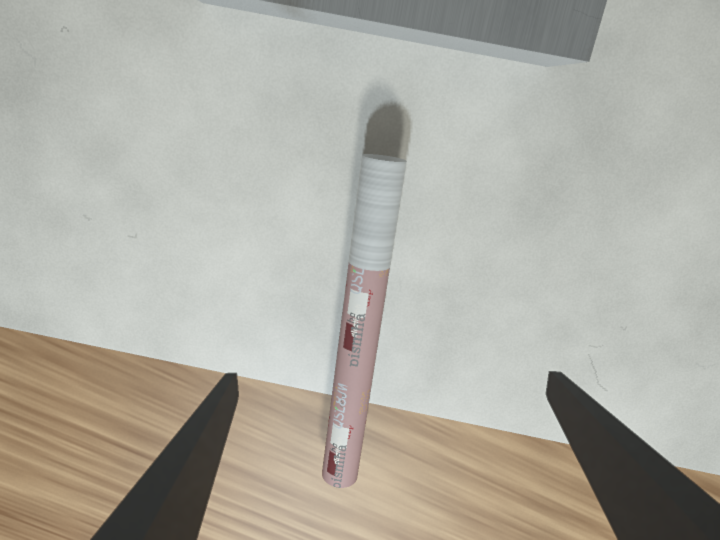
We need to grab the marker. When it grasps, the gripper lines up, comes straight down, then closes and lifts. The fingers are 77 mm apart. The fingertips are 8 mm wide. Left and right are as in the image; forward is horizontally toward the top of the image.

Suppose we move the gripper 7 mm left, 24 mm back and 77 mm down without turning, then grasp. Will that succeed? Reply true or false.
true
